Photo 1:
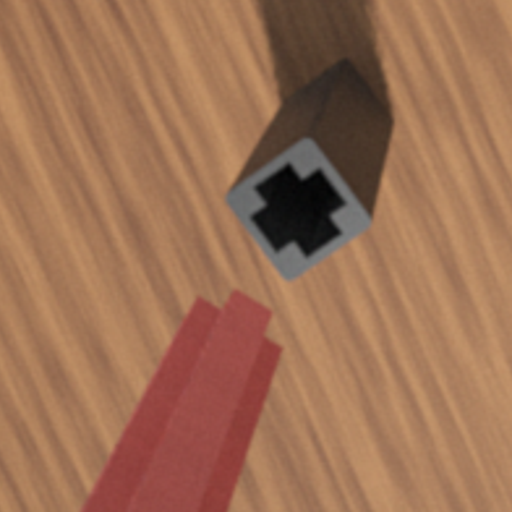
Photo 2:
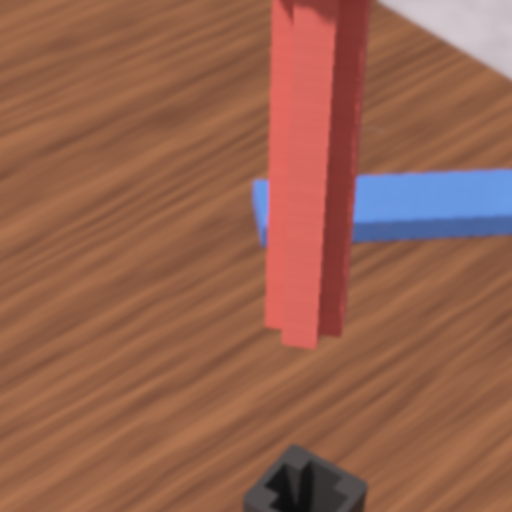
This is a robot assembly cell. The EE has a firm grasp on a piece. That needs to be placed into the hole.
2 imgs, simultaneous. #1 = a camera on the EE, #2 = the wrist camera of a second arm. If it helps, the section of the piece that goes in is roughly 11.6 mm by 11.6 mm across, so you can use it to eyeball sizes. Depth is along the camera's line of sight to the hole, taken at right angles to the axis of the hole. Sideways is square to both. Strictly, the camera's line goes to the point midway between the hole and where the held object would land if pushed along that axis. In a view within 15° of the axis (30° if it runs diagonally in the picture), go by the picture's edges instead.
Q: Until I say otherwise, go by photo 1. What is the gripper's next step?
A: Twist the piece 22 degrees clockwise, as seen from its back end. Shift the piece 1.6 mm to the right and 2.8 mm nearer to the camera. Then slide it straight in.

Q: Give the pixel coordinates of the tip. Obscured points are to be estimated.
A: [229, 339]

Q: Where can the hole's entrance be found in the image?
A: [297, 210]

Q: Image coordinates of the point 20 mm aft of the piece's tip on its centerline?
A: [188, 433]

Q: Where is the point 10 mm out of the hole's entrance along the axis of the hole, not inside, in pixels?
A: [287, 234]

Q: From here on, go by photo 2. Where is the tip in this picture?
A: [306, 320]

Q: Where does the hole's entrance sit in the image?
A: [306, 491]

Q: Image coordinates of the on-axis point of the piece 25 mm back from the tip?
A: [312, 191]

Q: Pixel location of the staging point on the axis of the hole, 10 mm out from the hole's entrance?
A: [310, 453]

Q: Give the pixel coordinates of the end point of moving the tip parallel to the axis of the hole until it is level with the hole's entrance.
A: [290, 483]

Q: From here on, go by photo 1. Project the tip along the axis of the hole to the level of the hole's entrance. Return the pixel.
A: [280, 222]

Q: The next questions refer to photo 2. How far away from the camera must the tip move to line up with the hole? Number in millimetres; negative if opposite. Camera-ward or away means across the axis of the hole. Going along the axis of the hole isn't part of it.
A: -1.5

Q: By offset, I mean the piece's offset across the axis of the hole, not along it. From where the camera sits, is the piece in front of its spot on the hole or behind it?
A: behind

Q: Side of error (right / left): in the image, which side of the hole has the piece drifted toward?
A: Left

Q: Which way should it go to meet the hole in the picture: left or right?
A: Right

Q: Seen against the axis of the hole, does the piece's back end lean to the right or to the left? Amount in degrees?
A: Left, 2 degrees

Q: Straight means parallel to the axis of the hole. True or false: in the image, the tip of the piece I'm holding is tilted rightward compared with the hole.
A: True
